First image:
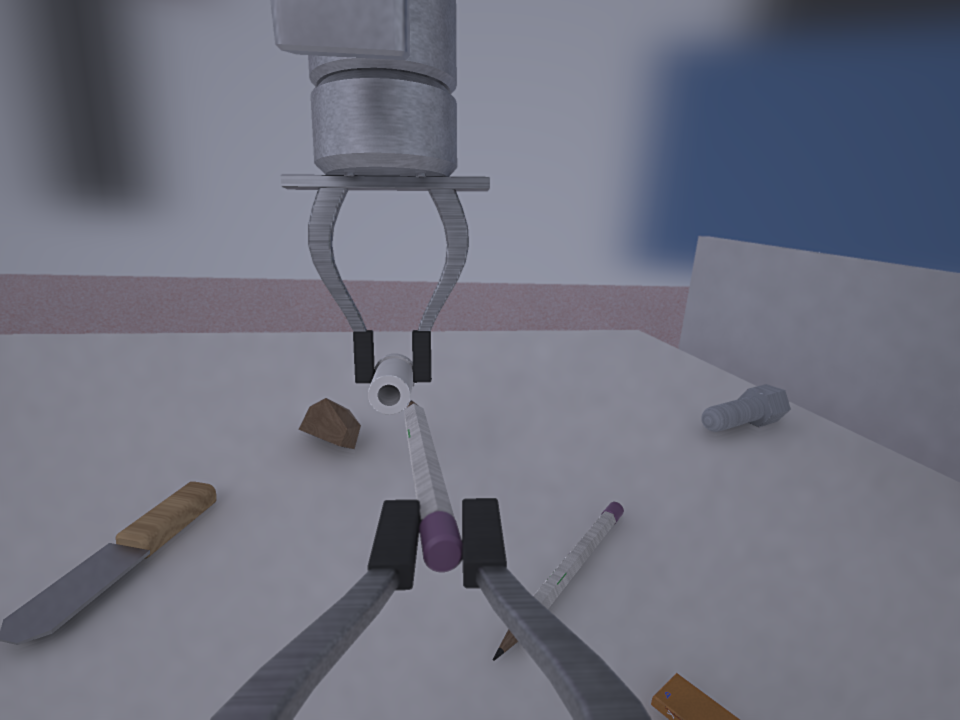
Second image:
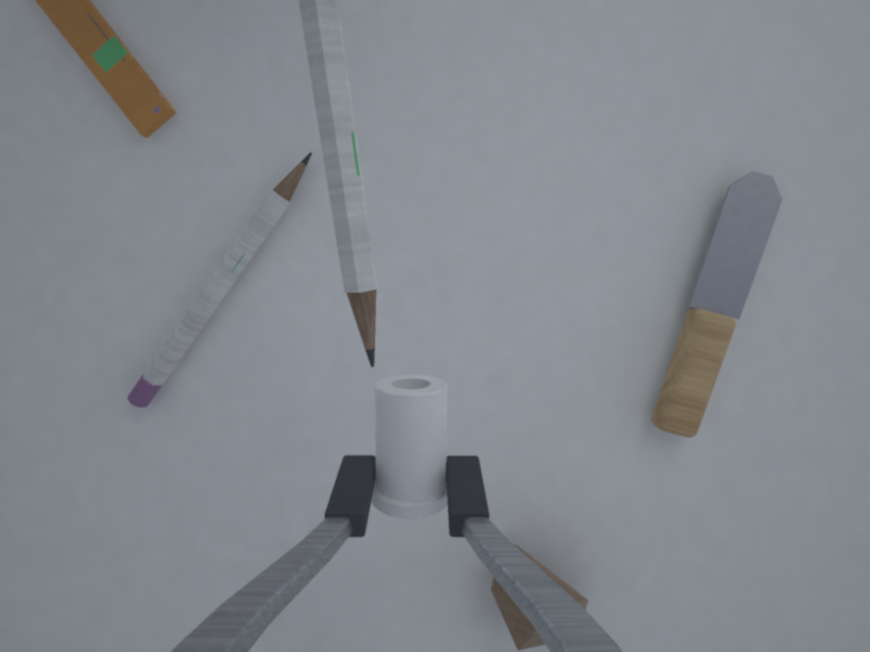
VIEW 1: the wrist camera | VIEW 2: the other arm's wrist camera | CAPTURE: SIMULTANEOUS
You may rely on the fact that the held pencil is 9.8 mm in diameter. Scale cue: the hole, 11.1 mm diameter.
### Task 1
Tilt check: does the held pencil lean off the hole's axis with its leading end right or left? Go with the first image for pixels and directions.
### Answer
left
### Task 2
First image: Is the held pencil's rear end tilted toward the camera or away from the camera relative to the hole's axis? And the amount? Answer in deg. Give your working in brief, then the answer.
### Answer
Leading end at (411, 401)
50 mm back along its center line: (418, 433)
If it were straight, that would be at (403, 444)
The difference has a component of 13.6 px toward the camera
At about 2.34 px/mm, that's 13.6 / 2.34 = 5.8 mm
Its rear end leans asin(5.8 / 50) = 7° that way, so its leading end points away from the camera
So: toward, 7 degrees
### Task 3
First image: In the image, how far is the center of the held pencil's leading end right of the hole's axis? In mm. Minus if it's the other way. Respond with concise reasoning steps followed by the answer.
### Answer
Leading end at (411, 401), hole at (389, 395)
Gap along the axis ≈ 4.5 mm
Pushed straight in, it lands at (411, 398)
Its miss has a component of 22.9 px right
Scale that way ≈ 2.06 px/mm
Offset = 22.9 / 2.06 = 11.1 mm
So: 11.1
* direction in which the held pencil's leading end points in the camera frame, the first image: [-0.18, -0.20, 0.96]
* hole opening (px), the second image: (411, 383)
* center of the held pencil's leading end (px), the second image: (372, 366)
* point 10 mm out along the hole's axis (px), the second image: (411, 349)
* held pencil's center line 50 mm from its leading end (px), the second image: (345, 185)
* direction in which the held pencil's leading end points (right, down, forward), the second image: [0.10, 0.96, 0.26]
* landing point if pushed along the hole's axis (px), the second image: (372, 381)
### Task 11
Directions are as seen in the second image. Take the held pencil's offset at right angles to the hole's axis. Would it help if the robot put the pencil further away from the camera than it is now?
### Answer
No
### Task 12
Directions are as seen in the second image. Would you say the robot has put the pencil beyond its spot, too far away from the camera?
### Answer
Yes
